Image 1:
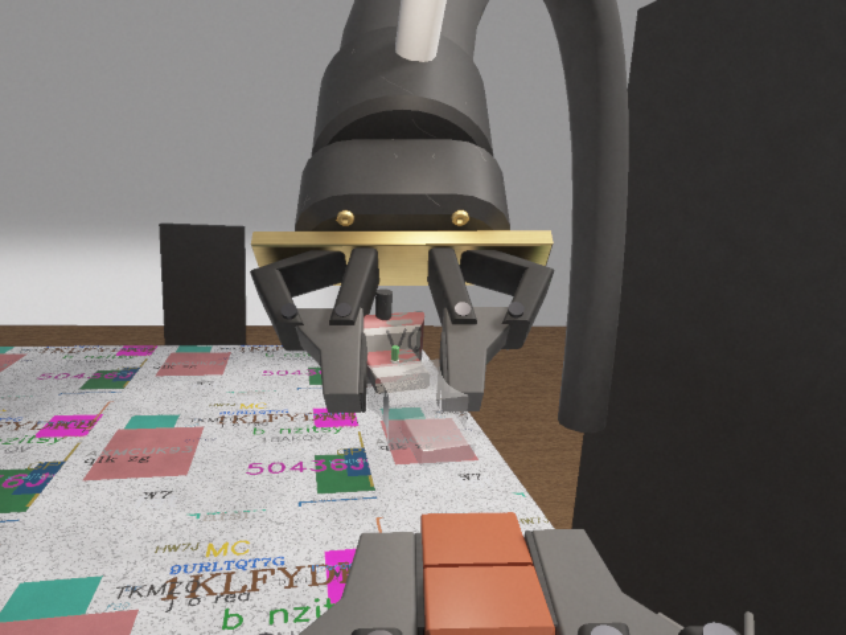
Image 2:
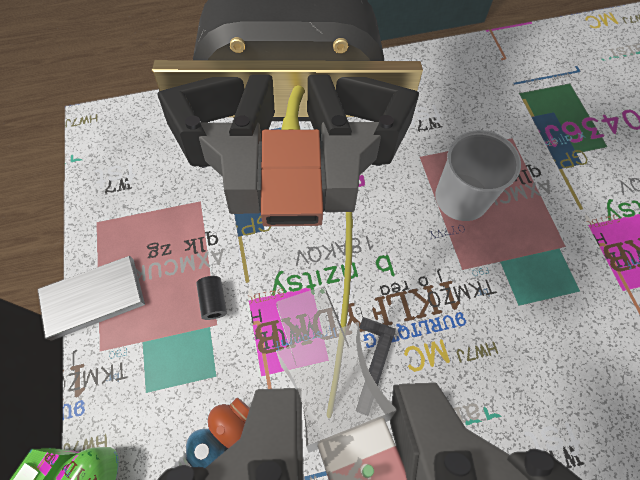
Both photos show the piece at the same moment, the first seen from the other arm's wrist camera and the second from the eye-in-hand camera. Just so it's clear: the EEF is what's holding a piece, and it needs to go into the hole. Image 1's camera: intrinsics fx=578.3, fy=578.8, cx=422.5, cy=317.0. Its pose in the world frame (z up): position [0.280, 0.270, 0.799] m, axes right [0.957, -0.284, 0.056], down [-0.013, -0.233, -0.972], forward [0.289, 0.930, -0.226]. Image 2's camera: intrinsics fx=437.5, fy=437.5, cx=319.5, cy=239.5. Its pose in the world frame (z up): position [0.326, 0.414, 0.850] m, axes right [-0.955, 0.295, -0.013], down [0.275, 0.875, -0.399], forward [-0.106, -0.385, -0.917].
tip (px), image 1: (448, 455)
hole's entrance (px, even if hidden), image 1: (468, 533)
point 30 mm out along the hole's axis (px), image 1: (454, 460)
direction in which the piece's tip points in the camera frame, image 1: [0.32, 0.36, -0.87]
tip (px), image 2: (300, 296)
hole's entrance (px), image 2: (292, 220)
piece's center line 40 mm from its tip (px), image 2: (359, 456)
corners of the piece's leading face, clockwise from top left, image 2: (276, 301), (323, 285), (323, 292), (278, 307)
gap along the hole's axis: 24.1 mm
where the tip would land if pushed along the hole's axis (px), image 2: (298, 213)
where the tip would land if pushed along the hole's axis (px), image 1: (458, 513)

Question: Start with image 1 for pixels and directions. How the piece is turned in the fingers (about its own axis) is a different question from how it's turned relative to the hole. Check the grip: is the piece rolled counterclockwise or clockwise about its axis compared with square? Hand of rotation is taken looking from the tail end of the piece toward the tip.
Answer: counterclockwise

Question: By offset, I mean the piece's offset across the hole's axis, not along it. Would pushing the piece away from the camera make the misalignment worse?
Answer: No

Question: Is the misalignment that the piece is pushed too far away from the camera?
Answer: No

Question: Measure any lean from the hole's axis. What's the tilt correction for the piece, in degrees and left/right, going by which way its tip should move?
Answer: 15° left

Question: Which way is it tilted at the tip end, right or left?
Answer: right

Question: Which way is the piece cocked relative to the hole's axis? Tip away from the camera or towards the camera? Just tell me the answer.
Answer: away

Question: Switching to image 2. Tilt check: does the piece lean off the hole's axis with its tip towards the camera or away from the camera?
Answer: away

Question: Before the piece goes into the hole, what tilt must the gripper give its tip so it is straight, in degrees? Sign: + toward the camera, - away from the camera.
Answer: +10°
